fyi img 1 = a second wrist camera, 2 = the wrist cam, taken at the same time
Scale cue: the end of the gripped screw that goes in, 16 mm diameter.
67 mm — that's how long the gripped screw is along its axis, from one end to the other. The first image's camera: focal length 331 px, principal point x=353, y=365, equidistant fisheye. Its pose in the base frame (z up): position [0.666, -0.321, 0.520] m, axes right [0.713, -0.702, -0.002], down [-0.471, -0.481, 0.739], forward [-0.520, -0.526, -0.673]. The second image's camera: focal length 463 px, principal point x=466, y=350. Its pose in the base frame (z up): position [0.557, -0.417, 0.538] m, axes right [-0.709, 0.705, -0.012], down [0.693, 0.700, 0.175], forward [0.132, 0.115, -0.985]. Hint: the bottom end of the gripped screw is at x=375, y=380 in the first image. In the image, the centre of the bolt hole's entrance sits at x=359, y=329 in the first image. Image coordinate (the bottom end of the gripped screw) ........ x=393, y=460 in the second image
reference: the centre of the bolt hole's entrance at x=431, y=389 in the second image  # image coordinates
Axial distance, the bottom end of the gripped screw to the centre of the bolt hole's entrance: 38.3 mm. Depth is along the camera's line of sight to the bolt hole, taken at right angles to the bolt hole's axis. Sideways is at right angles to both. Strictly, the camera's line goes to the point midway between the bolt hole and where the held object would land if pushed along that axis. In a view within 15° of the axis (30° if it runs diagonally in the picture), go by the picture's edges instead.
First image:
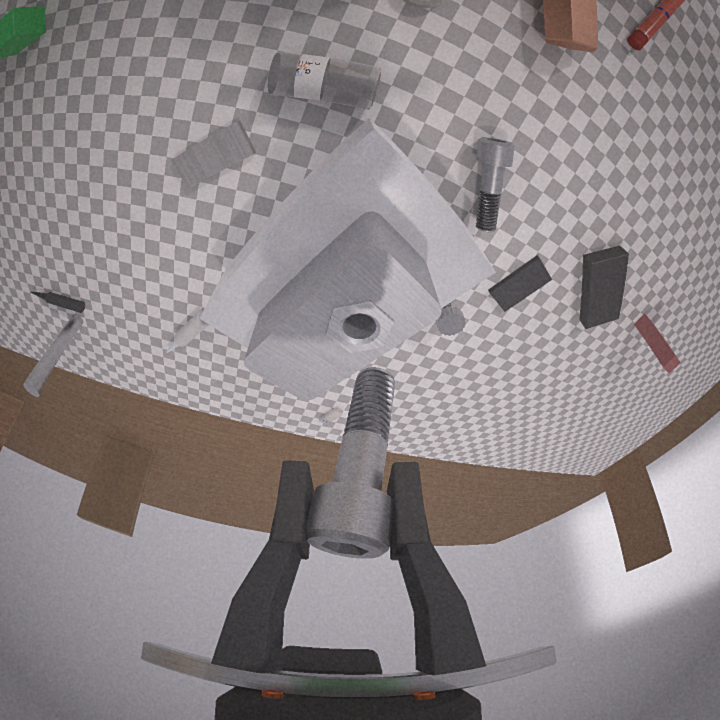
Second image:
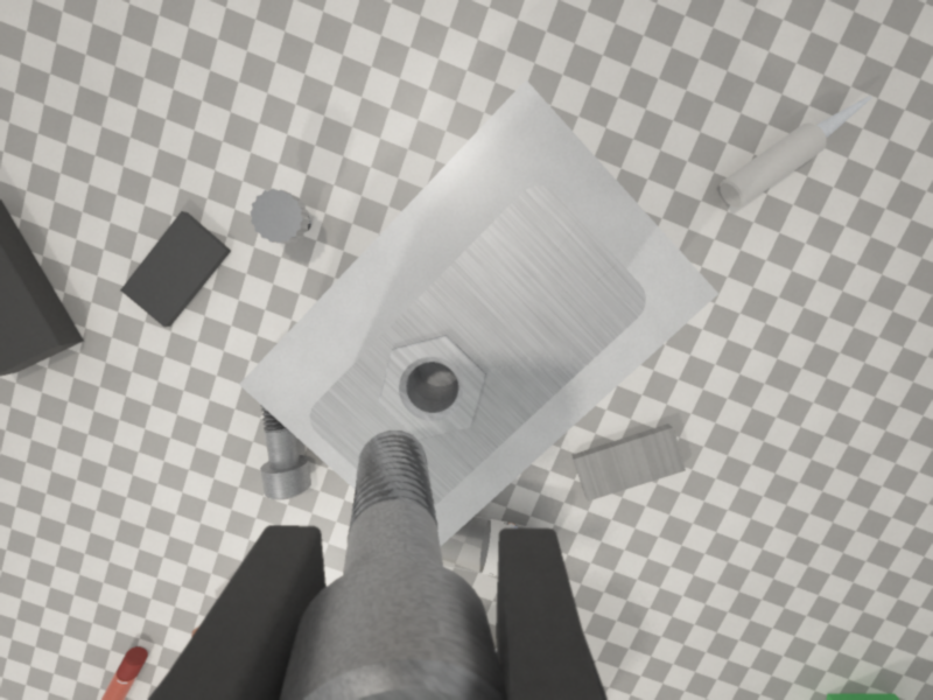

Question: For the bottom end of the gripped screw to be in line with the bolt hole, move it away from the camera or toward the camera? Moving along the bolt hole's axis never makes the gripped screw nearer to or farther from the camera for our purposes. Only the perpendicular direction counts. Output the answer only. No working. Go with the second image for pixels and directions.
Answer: Toward

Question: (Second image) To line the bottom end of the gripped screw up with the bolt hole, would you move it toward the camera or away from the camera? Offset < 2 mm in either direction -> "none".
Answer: Toward

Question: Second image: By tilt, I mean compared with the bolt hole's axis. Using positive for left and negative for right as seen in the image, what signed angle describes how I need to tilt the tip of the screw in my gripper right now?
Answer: -10°

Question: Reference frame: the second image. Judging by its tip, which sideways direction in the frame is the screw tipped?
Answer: Left

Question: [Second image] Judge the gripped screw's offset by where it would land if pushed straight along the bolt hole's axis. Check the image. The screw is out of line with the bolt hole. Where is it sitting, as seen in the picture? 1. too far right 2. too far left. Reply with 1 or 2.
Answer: 2

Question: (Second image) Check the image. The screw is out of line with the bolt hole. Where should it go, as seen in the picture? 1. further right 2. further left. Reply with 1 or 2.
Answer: 1
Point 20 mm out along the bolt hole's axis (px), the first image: x=359, y=359
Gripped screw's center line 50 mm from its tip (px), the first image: x=354, y=496
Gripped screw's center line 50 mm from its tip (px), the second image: x=394, y=634
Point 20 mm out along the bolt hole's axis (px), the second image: x=425, y=408
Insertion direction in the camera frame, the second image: [0.01, -0.17, 0.98]
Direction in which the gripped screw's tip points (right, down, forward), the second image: [-0.16, -0.23, 0.96]
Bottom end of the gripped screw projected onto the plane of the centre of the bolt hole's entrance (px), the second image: x=413, y=410
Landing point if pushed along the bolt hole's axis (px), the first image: x=372, y=318

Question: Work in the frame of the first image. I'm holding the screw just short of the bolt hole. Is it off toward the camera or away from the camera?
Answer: It's off toward the camera.

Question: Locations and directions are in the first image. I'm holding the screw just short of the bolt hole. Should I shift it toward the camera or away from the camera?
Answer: I should shift it away from the camera.

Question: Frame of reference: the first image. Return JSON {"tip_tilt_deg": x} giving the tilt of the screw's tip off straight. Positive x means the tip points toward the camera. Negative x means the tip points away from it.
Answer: {"tip_tilt_deg": -4}

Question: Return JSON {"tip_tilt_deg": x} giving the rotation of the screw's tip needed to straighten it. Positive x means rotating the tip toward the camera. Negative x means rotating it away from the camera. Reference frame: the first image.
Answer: {"tip_tilt_deg": 4}

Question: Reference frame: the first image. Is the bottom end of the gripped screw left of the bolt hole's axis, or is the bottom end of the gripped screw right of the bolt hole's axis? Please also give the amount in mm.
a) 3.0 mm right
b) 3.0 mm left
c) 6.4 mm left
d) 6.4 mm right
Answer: d

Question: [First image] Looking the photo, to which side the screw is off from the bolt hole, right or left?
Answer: Right
